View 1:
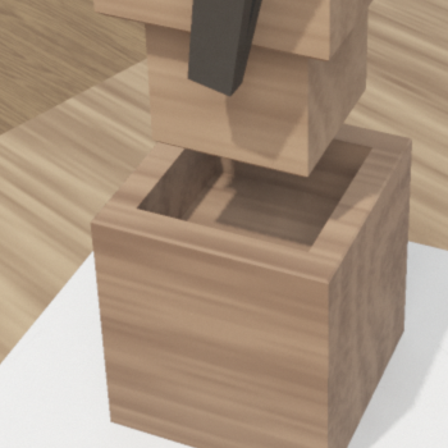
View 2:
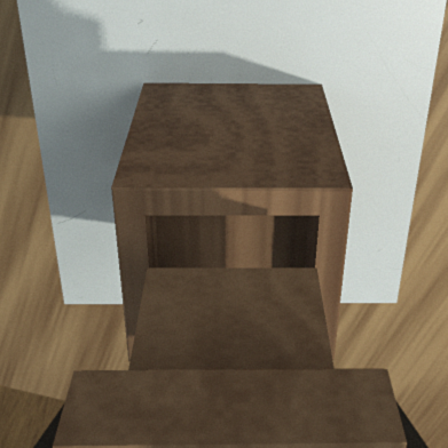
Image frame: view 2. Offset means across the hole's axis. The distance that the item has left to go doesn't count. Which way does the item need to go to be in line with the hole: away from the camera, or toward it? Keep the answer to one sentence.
It needs to go away from the camera.

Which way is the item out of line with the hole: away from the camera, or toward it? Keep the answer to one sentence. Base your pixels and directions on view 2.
It is out of line toward the camera.
